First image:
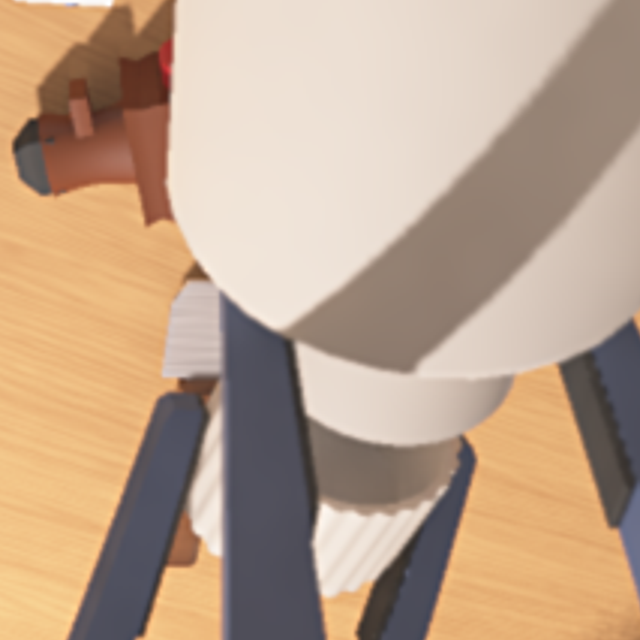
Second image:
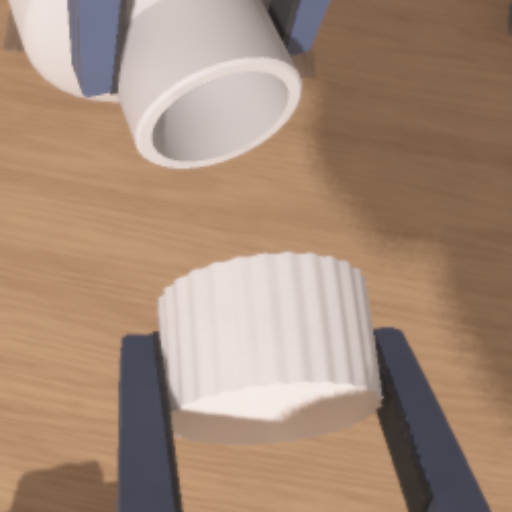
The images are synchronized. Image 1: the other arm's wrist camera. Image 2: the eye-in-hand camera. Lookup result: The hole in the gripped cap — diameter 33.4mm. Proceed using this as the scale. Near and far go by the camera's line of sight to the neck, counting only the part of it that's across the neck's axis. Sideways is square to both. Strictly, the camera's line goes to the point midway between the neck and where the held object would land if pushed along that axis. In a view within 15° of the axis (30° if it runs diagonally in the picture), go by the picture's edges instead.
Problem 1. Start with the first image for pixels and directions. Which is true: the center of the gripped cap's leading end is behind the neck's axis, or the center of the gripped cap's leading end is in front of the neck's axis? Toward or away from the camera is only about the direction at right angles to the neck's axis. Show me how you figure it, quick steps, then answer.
The first image: leading end at (345,411), neck at (392,350)
The second image: leading end at (262,297), neck at (221,118)
Let g be the gap along the axis, d the offset away from the first image's camera, and s the offset to the right in the first image
s ≈ -4.5 mm
In the first image it looks 10.1 mm out along the axis: 0.69 g - 0.72 d - 0.01 s = 10.1
In the second image it looks 32.0 mm out along the axis: 0.86 g + 0.51 d + 0.04 s = 32.0
Solving: g = 29.1 mm, d = 14.0 mm
Final answer: Behind
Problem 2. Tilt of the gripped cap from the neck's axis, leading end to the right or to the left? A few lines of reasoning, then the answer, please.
Leading end at (345,411)
10 mm back along its center line: (320,451)
If it were straight, that would be at (337,454)
The difference has a component of 16.8 px to the left
At about 6.66 px/mm, that's 16.8 / 6.66 = 2.5 mm
Its tail end leans asin(2.5 / 10) = 14° that way, so its leading end points to the right
Final answer: Right
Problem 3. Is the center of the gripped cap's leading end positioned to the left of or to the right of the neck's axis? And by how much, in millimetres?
4.5 mm left
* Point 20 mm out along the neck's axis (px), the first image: (370,450)
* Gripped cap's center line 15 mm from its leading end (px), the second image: (269,378)
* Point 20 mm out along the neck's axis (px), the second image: (261,212)
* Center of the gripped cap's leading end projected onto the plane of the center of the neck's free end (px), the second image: (208,164)
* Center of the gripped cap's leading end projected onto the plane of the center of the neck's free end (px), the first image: (372,268)
